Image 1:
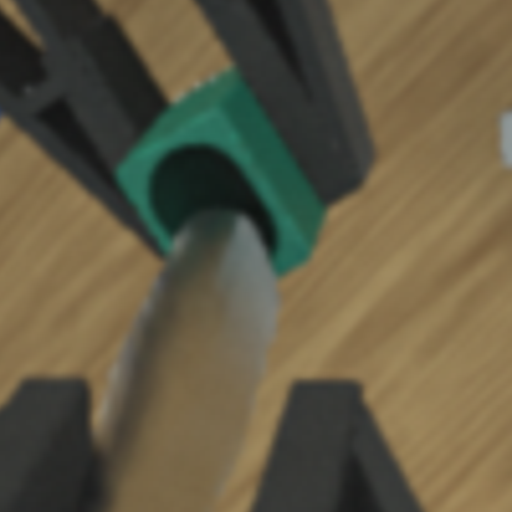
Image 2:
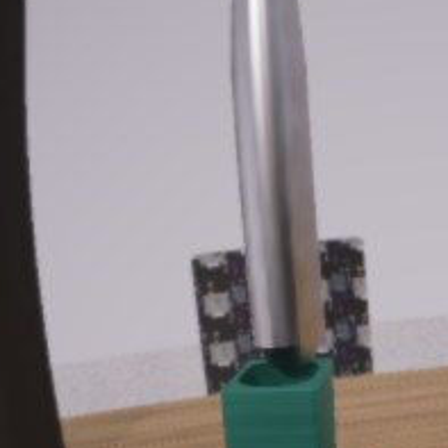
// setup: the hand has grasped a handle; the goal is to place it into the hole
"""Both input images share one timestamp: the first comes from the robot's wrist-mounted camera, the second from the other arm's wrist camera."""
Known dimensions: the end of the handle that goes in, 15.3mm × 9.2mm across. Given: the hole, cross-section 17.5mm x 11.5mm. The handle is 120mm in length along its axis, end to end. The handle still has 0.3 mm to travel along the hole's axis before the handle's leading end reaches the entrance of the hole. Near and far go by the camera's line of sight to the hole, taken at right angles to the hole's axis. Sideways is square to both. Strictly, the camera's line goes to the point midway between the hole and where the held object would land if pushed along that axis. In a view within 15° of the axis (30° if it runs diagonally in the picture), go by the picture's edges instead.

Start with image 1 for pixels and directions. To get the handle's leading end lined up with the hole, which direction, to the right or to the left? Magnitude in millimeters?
left, 4.6 mm

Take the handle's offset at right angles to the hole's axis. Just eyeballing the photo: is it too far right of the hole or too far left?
It's too far right.

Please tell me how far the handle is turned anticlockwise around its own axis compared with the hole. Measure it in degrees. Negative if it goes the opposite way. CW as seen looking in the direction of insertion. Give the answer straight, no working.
-11

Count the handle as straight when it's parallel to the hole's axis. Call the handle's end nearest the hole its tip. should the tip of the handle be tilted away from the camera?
no

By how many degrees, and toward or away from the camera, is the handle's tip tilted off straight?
3 degrees, away from the camera.

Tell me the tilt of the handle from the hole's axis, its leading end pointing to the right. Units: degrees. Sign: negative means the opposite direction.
-1

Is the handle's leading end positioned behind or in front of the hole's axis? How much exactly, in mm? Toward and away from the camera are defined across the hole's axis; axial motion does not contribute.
behind, 3.8 mm

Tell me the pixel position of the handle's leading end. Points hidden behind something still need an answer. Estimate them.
(233, 264)

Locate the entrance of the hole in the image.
(212, 215)

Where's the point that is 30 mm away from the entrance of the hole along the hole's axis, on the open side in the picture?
(164, 299)

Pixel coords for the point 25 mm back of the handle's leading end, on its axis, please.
(206, 332)

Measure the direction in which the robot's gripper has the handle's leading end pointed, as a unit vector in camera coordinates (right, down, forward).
[-0.04, -0.39, 0.92]

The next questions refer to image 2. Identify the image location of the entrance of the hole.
(279, 372)

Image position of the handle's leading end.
(292, 361)

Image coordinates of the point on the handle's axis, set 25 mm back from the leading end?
(278, 204)

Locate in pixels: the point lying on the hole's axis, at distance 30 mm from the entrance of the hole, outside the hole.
(271, 173)

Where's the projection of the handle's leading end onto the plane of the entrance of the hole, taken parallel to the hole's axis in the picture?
(293, 363)

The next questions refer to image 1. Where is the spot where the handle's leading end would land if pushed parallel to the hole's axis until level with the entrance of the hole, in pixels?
(233, 263)
